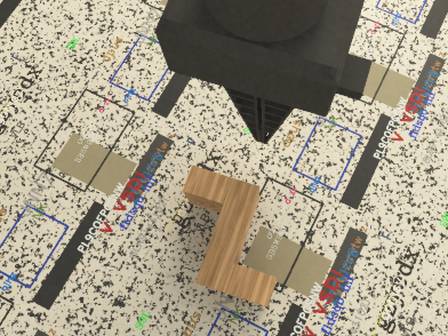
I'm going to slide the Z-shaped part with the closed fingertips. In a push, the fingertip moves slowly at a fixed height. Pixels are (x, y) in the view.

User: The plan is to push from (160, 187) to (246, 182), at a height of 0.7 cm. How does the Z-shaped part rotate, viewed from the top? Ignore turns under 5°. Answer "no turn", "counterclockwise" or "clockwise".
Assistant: clockwise
